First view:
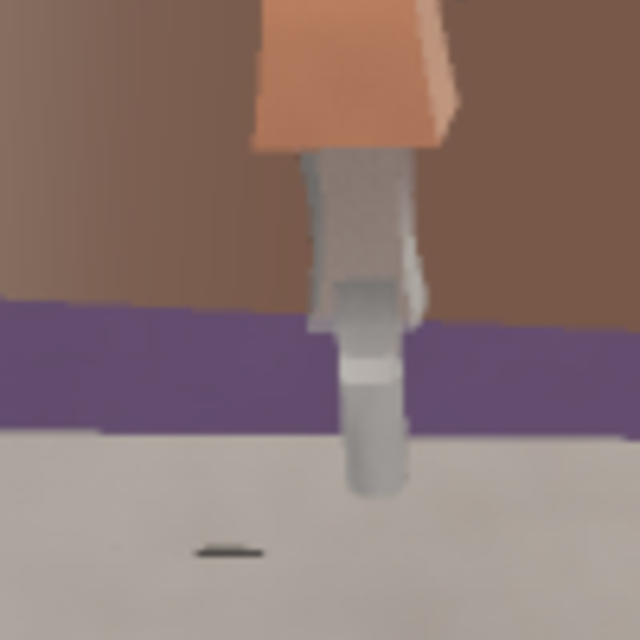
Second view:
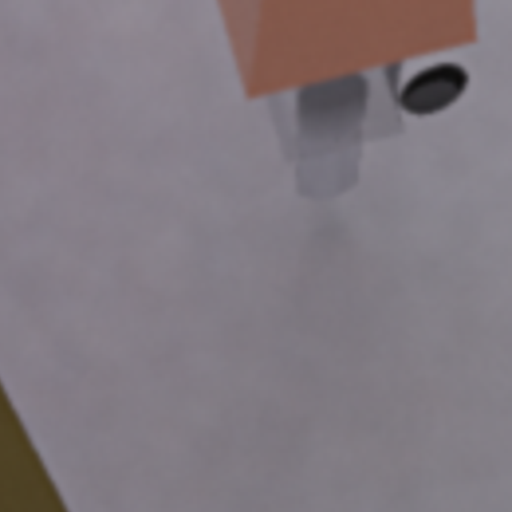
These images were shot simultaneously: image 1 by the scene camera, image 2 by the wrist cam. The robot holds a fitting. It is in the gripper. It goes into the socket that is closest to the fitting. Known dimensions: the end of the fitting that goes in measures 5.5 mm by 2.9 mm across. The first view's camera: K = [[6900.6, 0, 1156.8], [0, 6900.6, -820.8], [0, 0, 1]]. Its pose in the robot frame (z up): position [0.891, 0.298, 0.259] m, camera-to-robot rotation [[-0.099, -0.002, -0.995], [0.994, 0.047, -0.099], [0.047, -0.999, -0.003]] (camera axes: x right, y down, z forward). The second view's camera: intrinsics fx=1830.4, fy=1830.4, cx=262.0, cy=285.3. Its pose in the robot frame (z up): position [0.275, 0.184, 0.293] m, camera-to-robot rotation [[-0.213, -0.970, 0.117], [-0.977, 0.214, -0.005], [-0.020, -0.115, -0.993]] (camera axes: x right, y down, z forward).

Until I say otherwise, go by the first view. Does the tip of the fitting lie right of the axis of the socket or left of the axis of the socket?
Right
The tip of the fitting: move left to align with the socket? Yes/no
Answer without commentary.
Yes
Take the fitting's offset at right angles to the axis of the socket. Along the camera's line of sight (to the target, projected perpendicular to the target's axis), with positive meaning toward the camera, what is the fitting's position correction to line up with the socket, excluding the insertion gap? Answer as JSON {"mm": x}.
{"mm": 4.7}
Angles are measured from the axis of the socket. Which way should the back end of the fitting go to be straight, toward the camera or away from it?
Away from the camera, by 11°.
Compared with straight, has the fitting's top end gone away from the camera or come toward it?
Toward
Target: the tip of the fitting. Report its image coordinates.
[377, 491]
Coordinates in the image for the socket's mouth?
[229, 552]
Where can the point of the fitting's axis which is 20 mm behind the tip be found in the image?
[365, 274]
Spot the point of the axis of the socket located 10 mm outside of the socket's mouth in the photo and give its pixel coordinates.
[234, 436]
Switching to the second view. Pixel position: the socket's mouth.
[433, 89]
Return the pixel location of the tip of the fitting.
[327, 187]
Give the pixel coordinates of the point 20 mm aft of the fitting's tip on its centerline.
[333, 85]
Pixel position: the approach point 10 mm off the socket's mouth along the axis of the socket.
[442, 62]
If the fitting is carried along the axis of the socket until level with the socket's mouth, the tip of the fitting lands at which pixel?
[326, 196]
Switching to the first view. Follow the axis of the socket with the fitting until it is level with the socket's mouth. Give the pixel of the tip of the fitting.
[375, 545]
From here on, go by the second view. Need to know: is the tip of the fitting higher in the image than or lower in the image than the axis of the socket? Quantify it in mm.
9.5 mm lower
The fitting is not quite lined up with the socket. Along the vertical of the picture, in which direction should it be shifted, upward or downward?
Upward
